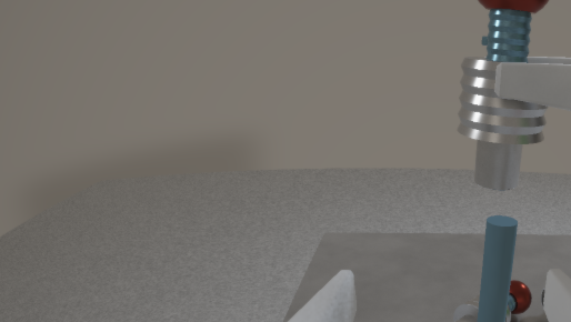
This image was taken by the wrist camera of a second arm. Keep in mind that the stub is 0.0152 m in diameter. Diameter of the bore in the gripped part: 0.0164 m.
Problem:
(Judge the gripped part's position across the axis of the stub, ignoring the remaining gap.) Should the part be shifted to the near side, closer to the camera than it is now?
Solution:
No
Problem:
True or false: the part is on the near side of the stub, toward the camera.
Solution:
True
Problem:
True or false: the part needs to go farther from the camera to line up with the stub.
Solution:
True
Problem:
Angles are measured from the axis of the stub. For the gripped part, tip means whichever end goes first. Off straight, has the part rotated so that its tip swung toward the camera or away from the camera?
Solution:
Away from the camera
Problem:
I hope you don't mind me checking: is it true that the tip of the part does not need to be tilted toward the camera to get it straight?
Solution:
No
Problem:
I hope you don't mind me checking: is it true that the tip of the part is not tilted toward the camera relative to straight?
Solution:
Yes
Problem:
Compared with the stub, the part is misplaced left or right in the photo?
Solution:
Left
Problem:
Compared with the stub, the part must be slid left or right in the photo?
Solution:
Right
